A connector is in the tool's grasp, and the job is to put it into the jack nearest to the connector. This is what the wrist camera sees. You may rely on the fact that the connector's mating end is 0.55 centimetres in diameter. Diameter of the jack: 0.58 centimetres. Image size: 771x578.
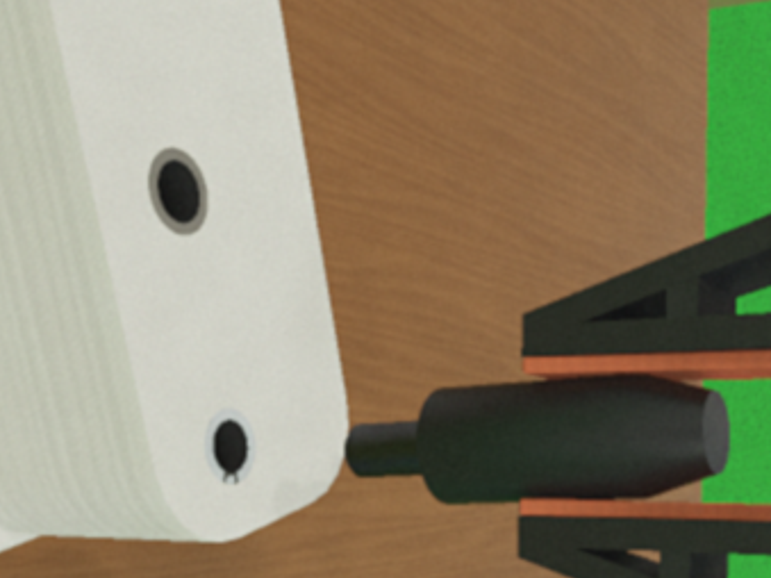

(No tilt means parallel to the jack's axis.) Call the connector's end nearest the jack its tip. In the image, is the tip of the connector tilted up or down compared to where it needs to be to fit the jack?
down
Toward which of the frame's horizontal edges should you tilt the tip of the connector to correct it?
Toward the top edge
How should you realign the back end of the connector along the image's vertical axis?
Tilt it down
